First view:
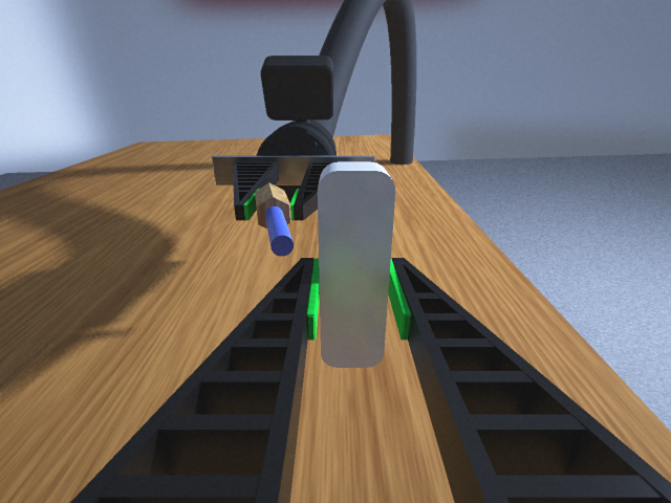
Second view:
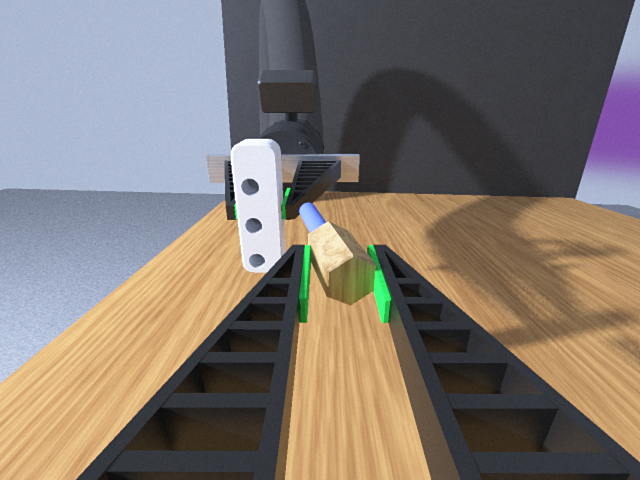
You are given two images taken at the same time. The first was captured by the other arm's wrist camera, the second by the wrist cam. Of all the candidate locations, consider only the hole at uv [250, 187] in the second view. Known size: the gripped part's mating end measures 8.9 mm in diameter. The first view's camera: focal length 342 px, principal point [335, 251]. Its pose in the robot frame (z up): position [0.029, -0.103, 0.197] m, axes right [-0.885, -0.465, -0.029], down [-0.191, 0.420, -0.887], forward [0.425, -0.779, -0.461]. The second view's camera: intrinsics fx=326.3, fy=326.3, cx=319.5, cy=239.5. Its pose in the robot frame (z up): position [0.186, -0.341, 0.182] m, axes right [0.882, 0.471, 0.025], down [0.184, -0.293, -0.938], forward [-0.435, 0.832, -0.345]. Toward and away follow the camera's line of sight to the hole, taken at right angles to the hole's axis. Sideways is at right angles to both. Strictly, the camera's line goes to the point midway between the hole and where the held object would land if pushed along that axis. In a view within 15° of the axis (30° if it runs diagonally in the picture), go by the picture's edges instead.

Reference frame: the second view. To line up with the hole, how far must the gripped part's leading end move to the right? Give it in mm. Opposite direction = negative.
-32
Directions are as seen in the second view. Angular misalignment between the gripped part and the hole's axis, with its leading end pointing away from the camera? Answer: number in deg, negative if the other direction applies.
+6
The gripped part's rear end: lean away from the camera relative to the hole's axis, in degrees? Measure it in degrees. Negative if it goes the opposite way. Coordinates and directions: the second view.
-6
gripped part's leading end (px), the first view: [282, 246]
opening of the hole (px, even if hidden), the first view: [361, 223]
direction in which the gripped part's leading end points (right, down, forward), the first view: [0.24, 0.39, -0.89]
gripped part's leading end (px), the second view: [308, 210]
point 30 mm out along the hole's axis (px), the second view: [236, 204]
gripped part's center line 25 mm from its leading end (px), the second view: [318, 228]
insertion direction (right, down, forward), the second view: [0.01, -0.41, 0.91]
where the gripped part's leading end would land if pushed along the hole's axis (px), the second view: [308, 207]
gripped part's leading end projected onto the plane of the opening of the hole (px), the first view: [280, 251]
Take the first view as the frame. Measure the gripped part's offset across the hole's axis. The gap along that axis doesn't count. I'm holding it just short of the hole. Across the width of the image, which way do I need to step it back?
To the right.
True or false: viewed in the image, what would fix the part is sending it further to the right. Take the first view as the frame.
True
